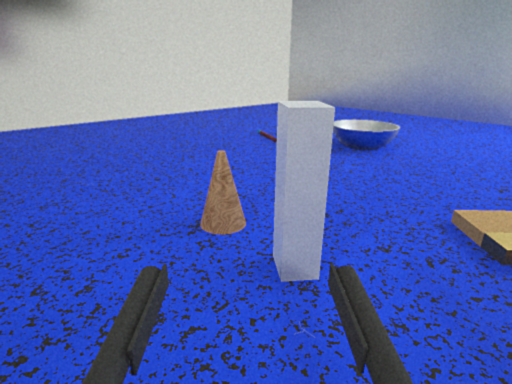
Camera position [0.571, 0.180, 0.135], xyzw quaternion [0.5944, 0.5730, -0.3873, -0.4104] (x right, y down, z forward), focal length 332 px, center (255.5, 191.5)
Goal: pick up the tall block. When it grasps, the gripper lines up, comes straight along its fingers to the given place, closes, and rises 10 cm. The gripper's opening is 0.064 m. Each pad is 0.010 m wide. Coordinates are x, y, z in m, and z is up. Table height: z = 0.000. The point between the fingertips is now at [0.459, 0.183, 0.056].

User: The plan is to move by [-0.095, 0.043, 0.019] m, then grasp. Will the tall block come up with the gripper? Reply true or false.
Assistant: true

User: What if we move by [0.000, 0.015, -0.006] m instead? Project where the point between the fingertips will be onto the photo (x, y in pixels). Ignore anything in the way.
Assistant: [286, 286]

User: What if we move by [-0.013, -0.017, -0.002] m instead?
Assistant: [209, 261]

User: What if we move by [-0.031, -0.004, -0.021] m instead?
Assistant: [238, 273]

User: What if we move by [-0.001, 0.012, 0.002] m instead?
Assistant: [277, 267]

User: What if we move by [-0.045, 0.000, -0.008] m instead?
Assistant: [246, 237]

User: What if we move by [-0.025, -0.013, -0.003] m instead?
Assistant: [220, 248]

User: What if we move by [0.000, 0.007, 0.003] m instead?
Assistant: [266, 268]
